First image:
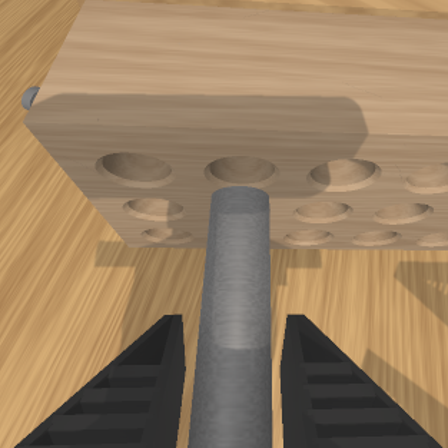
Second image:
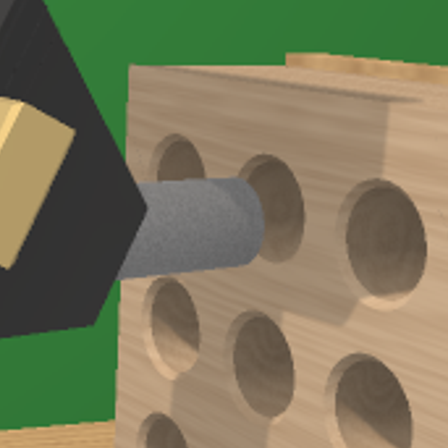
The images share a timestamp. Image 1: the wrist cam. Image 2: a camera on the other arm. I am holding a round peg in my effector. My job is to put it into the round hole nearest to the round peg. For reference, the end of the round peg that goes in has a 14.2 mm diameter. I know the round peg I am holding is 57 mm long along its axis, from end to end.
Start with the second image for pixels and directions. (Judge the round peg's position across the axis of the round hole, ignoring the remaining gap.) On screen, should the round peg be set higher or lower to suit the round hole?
higher
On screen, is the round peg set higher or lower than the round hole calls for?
lower
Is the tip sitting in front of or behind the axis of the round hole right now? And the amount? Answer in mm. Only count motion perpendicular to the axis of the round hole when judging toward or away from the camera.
Behind, 0.4 mm
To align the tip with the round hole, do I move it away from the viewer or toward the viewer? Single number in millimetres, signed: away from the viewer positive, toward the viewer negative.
-0.4
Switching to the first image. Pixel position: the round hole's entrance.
[242, 174]
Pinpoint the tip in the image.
[240, 198]
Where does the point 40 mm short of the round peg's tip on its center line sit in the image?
[231, 419]
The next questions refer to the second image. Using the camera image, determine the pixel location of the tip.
[236, 221]
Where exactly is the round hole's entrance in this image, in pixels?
[266, 212]
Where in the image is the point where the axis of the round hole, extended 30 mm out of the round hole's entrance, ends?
[106, 226]
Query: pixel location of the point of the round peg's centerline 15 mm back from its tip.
[157, 228]
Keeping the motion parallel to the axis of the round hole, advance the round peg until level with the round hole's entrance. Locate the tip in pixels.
[265, 219]
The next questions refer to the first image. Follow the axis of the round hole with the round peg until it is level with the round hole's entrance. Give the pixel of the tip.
[241, 176]
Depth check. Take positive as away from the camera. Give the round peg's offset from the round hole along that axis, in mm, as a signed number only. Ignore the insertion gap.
+1.1
